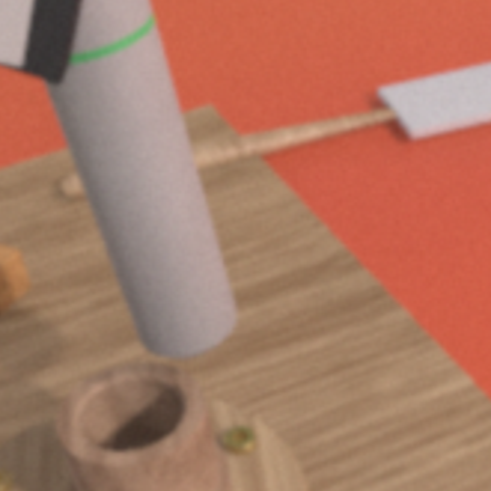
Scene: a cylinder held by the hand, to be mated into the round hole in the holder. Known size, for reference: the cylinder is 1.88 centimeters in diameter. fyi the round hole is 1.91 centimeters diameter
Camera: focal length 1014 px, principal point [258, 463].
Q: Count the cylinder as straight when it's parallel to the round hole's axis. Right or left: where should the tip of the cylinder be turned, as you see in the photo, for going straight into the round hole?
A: left

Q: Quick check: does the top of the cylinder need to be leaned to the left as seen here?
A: No.

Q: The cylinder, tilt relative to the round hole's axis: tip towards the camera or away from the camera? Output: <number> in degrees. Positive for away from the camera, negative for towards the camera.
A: -2

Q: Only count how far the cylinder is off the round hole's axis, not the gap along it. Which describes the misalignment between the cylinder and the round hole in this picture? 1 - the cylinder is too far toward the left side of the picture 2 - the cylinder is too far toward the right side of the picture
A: 2

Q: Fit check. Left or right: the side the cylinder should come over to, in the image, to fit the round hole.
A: Left

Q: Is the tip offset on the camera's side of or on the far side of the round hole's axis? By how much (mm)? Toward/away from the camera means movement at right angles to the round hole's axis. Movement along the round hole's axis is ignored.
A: Far side, 15.4 mm
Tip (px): [190, 333]
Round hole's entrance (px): [130, 410]
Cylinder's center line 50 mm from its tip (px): [107, 77]
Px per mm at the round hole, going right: 5.7
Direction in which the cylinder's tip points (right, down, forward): [0.21, 0.70, 0.68]
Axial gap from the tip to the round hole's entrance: 2.1 mm
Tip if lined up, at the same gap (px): [128, 402]
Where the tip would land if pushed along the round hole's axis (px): [192, 341]
